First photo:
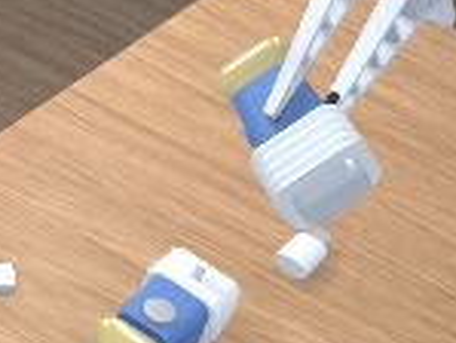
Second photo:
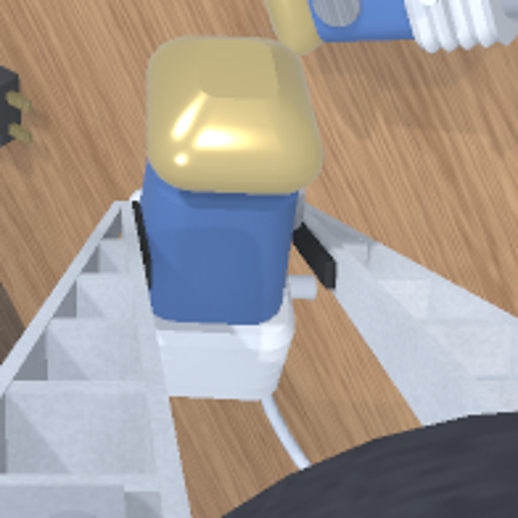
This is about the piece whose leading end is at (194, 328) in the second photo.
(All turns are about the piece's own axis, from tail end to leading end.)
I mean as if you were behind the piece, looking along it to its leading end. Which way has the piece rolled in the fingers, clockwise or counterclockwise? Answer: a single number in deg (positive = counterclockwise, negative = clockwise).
-3

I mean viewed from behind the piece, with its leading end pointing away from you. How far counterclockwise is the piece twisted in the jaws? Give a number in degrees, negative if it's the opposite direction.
-3
